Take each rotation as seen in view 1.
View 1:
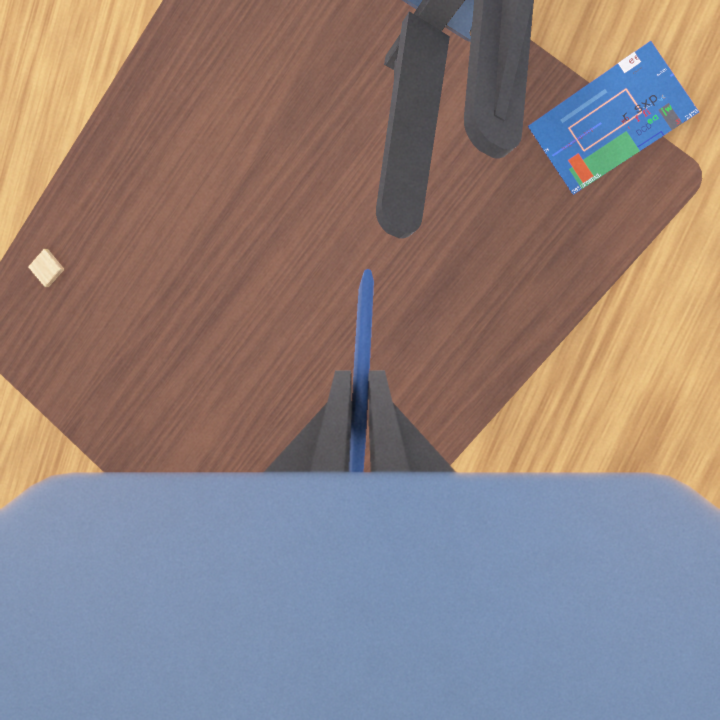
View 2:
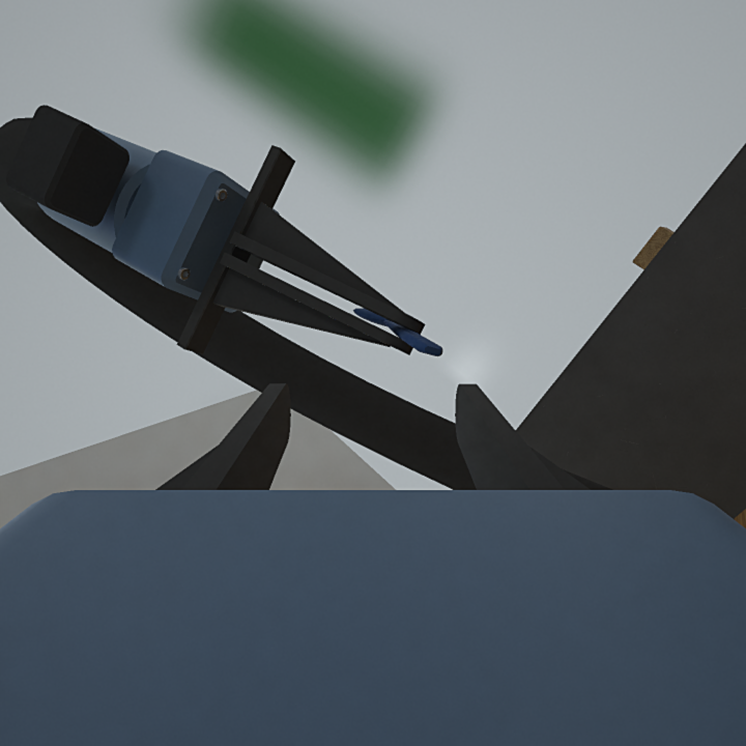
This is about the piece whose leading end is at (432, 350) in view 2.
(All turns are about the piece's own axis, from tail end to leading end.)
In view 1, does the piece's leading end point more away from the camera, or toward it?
away

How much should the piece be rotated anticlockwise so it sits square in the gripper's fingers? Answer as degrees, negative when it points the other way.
12

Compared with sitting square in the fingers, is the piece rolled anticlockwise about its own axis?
no
